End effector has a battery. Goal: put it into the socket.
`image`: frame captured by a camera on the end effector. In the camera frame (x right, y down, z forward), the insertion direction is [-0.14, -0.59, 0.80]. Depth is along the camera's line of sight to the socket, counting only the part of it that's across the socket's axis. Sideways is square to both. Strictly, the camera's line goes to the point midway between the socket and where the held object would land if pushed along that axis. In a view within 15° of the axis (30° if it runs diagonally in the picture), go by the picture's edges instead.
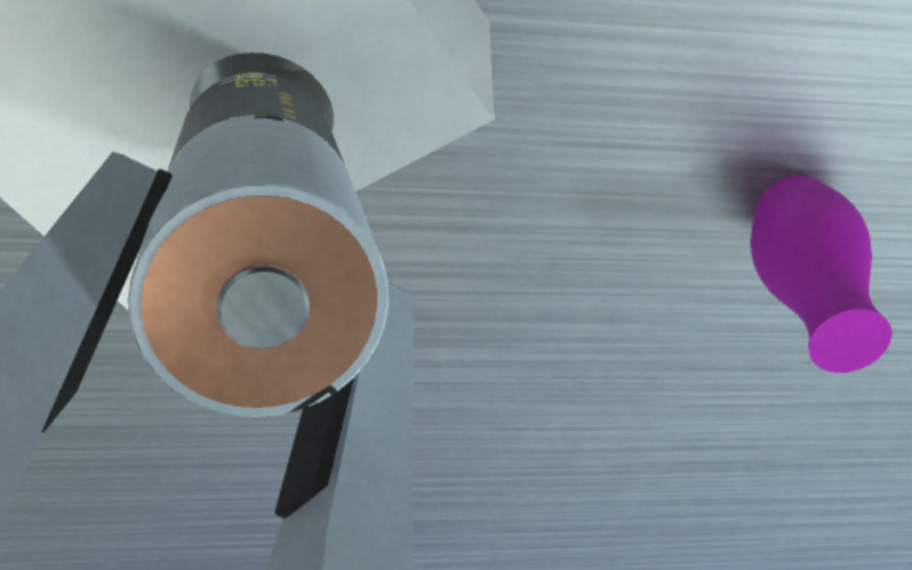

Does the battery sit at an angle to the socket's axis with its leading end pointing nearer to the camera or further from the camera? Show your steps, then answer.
If it were straight, the battery would be seen about 34° from end-on
It's seen about 11° from end-on
Its tail end leans 34 - 11 = 23° nearer to the camera, so its leading end points further from the camera
So: Further

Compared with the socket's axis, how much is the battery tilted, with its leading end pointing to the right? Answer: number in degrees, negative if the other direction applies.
-3

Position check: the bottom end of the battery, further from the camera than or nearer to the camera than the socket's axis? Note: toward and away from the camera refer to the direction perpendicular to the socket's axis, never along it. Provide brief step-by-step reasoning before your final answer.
Leading end at [258, 143], socket at [262, 114]
Gap along the axis ≈ 9.9 mm
Pushed straight in, it lands at [268, 104]
Its miss has a component of 10.4 px nearer to the camera
Scale that way ≈ 6.26 px/mm
Offset = 10.4 / 6.26 = 1.7 mm
So: Nearer

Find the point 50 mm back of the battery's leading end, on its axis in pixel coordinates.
[261, 249]

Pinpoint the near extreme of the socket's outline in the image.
[278, 56]

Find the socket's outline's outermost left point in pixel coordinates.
[190, 93]

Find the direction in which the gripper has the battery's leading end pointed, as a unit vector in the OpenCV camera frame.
[-0.33, -0.25, 0.91]

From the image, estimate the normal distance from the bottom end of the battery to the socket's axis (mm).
1.7 mm
